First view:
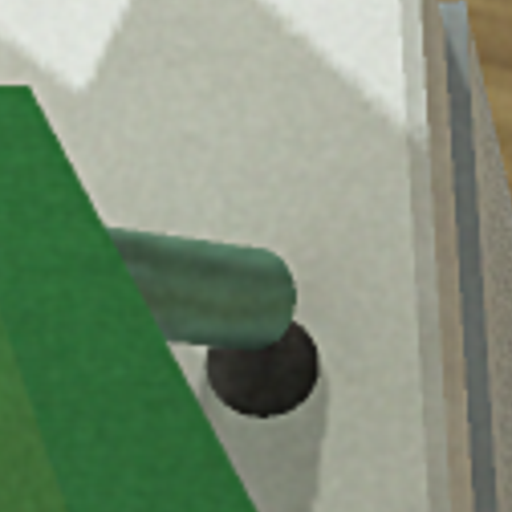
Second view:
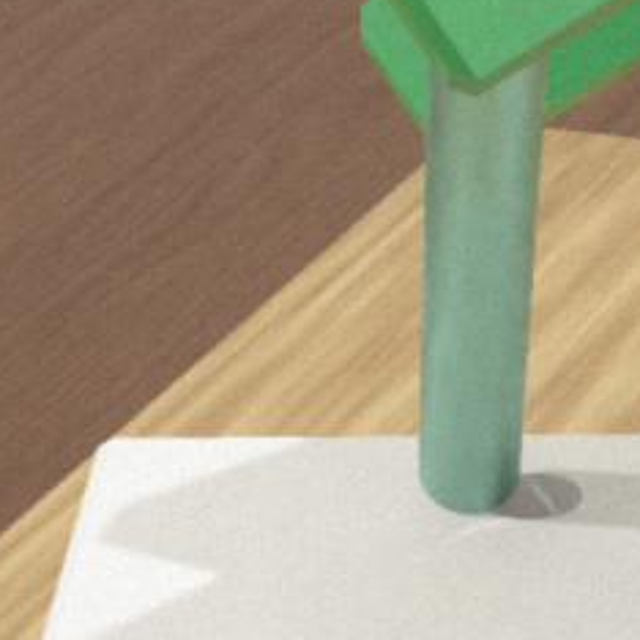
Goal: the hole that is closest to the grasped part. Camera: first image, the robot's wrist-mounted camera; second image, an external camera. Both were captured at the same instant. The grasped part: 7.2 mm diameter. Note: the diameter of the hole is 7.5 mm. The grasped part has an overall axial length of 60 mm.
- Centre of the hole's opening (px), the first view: (262, 364)
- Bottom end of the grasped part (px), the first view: (252, 299)
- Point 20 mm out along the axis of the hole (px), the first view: (216, 306)
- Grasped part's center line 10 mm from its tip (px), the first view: (150, 286)
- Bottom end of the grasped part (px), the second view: (469, 470)
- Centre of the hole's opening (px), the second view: (529, 495)
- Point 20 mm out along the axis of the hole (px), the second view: (524, 231)
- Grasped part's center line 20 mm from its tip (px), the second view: (476, 309)
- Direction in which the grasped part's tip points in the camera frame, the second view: [-0.01, 0.53, 0.84]
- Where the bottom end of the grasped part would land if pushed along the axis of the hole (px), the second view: (470, 497)
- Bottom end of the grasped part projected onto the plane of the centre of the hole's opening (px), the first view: (257, 305)

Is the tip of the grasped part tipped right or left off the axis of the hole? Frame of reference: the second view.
Left

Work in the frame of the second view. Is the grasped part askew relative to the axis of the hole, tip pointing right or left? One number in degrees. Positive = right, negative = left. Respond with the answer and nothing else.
-2

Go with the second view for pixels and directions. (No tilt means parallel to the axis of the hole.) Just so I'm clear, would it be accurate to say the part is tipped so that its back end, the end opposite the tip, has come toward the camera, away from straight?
Yes

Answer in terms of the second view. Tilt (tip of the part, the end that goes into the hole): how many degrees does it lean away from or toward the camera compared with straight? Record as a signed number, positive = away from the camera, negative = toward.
32°

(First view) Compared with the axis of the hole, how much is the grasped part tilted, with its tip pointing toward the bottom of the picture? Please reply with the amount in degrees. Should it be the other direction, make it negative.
-2

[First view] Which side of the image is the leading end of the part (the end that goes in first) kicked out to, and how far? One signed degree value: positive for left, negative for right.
-32°

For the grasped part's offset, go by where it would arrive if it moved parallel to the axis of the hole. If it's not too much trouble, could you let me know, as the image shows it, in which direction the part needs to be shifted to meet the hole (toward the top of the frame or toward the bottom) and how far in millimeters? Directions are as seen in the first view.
Toward the bottom of the frame, 4.2 mm

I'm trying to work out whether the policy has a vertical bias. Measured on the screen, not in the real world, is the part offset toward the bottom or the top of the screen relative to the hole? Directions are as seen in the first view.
Top
